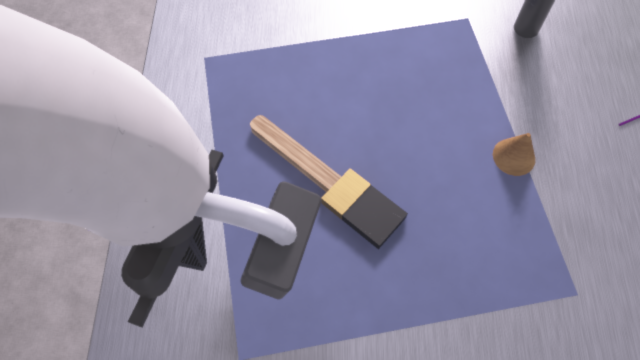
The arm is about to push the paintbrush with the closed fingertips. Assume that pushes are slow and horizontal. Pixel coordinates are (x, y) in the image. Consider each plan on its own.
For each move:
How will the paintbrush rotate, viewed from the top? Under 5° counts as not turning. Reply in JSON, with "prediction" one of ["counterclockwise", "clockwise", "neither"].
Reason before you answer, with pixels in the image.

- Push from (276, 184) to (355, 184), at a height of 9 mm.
Center of mass: (333, 184)
Looking along the push, its line passes 1 mm right of the center of mass.
That leaves almost no lever to turn it.
Answer: {"prediction": "neither"}

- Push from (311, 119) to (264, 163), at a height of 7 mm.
Center of mass: (333, 184)
Looking along the push, its line passes 66 mm right of the center of mass.
Pushing on the right turns it counterclockwise.
Answer: {"prediction": "counterclockwise"}

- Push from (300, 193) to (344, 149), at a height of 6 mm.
Center of mass: (333, 184)
Looking along the push, its line passes 17 mm left of the center of mass.
Pushing on the left turns it clockwise.
Answer: {"prediction": "clockwise"}

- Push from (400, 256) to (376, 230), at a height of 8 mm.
Center of mass: (333, 184)
The line of the push goes through the center of mass.
That leaves almost no lever to turn it.
Answer: {"prediction": "neither"}

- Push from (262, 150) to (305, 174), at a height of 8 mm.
Center of mass: (333, 184)
Looking along the push, its line passes 6 mm right of the center of mass.
The fingertip meets that side 80° from head-on, so it slides along it, and the force ends up near the center of mass.
Answer: {"prediction": "neither"}

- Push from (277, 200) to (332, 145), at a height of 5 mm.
Center of mass: (333, 184)
Looking along the push, its line passes 29 mm left of the center of mass.
Pushing on the left turns it clockwise.
Answer: {"prediction": "clockwise"}
